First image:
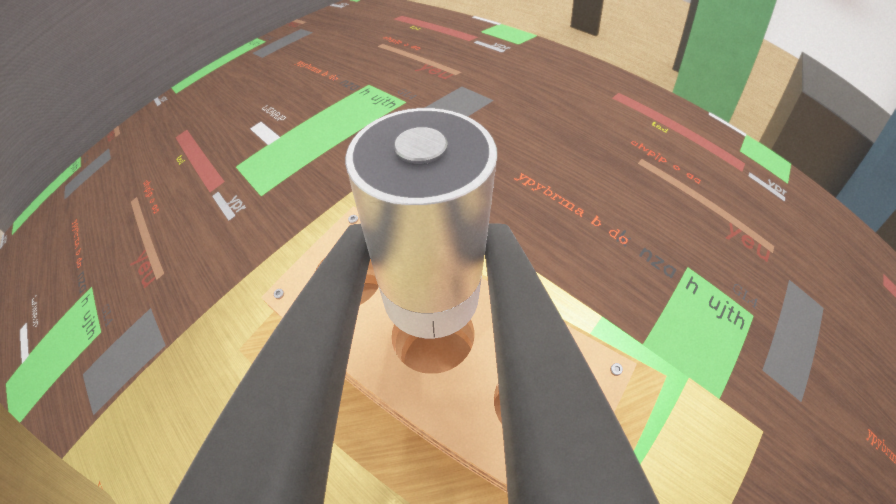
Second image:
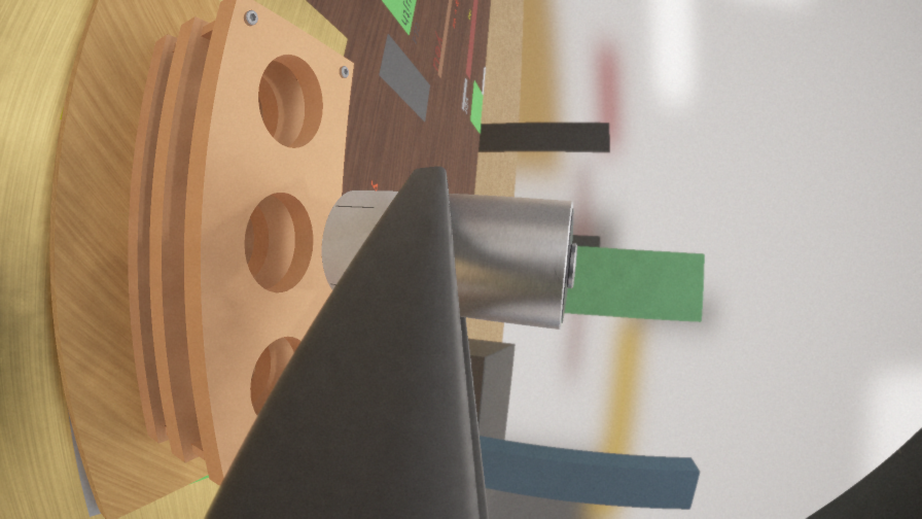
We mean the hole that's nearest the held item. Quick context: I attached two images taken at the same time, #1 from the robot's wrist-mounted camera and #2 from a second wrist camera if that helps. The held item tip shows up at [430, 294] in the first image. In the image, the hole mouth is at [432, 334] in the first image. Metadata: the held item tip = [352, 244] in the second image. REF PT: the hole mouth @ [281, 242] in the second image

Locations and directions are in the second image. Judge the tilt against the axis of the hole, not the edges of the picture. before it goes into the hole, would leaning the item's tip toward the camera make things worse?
yes
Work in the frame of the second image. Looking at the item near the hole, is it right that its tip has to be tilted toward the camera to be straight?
No
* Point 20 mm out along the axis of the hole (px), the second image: [341, 245]
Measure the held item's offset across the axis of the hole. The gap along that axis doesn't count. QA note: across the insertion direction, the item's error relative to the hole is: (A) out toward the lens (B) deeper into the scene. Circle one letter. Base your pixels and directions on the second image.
B
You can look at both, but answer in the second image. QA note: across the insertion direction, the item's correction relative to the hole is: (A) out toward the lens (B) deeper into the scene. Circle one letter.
A
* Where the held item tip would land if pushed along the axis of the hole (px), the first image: [437, 327]
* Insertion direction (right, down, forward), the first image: [0.05, 0.58, 0.81]
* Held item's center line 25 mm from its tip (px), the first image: [426, 238]
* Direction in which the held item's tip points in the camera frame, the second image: [-0.95, -0.10, 0.29]
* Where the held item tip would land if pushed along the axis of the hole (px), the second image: [288, 241]
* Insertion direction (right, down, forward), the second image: [-0.94, -0.06, 0.33]
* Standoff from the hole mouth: 21.5 mm
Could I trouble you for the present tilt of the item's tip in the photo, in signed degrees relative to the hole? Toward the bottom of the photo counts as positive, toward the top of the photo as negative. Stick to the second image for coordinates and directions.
-2°
